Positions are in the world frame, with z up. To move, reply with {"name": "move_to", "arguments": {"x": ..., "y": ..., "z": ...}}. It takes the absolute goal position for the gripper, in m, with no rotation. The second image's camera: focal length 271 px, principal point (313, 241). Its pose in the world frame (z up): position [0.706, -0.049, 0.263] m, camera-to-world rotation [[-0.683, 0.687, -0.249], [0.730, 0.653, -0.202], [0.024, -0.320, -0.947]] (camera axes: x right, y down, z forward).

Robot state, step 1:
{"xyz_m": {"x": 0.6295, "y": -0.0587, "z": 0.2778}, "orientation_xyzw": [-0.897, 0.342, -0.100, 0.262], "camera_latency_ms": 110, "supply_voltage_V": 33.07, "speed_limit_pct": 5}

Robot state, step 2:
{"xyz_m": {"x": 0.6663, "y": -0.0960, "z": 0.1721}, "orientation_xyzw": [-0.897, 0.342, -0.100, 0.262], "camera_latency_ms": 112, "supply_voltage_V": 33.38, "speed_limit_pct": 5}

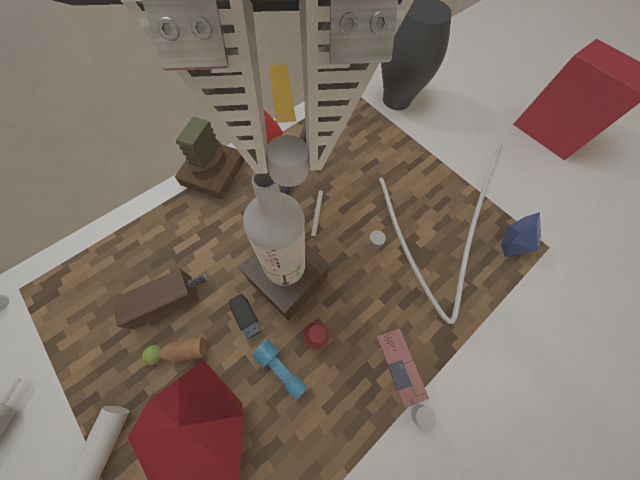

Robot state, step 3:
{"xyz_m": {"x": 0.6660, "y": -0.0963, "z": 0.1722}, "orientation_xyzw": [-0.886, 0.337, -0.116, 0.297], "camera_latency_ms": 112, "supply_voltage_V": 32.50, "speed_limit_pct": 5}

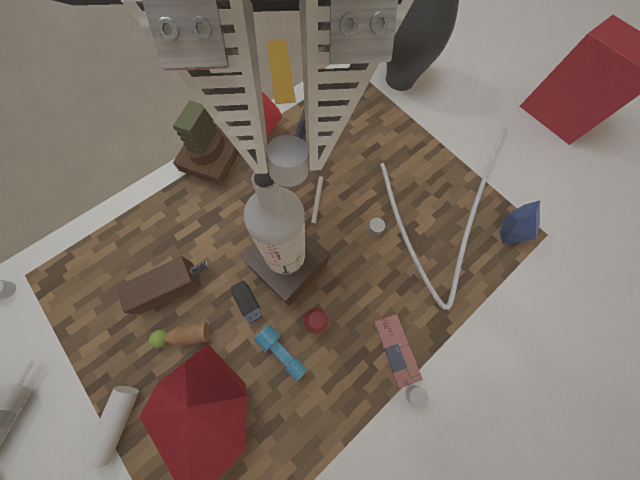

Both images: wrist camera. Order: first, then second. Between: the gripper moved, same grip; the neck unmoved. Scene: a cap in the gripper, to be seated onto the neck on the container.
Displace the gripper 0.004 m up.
{"name": "move_to", "arguments": {"x": 0.6660, "y": -0.0963, "z": 0.1762}}
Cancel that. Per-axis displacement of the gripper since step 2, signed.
{"x": -0.0003, "y": -0.0003, "z": 0.0001}
